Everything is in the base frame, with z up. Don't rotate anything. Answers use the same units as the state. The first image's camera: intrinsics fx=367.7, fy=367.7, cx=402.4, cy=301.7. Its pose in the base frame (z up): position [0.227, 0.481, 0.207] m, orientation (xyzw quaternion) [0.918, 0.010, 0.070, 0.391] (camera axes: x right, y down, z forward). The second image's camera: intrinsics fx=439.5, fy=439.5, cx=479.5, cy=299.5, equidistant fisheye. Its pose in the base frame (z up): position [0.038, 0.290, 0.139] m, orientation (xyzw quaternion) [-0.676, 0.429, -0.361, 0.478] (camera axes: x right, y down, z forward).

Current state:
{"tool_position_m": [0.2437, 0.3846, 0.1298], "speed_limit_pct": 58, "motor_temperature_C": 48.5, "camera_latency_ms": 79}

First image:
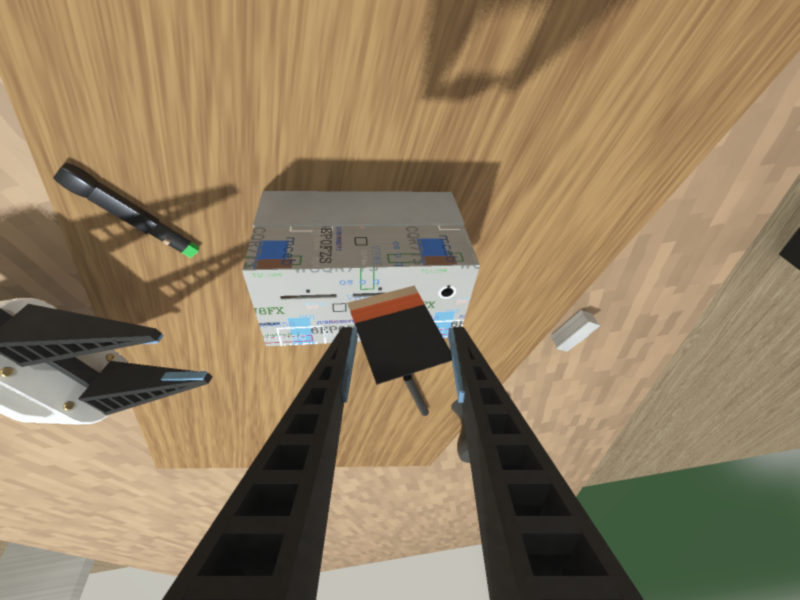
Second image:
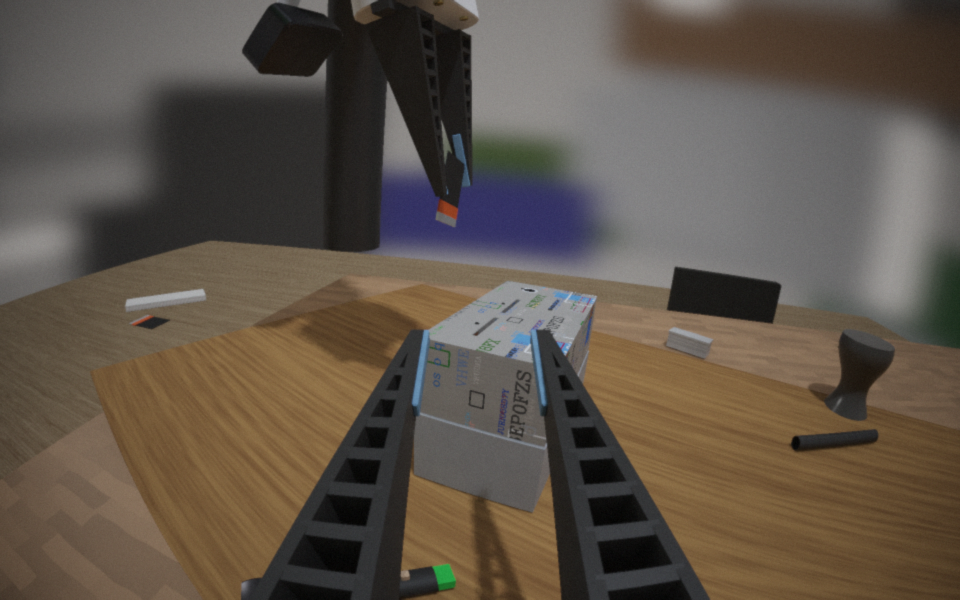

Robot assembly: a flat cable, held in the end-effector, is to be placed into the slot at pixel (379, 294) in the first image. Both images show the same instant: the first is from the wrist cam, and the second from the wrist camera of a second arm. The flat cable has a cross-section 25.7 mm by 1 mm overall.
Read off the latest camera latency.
79 ms
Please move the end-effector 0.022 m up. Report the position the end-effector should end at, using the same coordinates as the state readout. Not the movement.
[0.2437, 0.3846, 0.1518]
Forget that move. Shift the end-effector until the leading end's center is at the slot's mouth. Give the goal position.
[0.2470, 0.3473, 0.0925]
